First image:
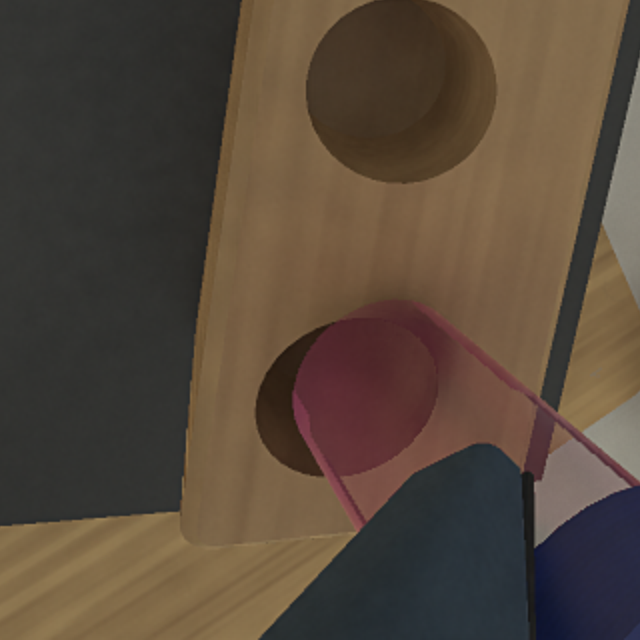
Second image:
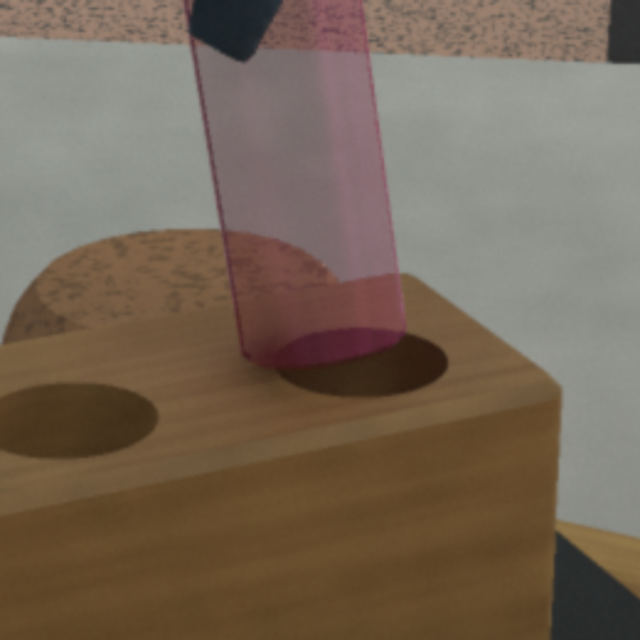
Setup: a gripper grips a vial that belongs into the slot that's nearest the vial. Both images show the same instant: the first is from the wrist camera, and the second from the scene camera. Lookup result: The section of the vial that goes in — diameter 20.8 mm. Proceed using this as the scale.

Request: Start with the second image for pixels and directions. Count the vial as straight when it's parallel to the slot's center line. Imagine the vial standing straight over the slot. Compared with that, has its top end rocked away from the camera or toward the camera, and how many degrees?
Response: Away from the camera, 6.6 degrees.

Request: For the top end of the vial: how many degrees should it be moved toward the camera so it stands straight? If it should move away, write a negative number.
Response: +6.6°

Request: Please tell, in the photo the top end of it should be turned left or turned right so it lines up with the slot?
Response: right

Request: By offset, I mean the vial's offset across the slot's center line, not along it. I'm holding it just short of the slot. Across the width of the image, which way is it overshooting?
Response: To the left.

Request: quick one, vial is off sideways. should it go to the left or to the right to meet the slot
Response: to the right
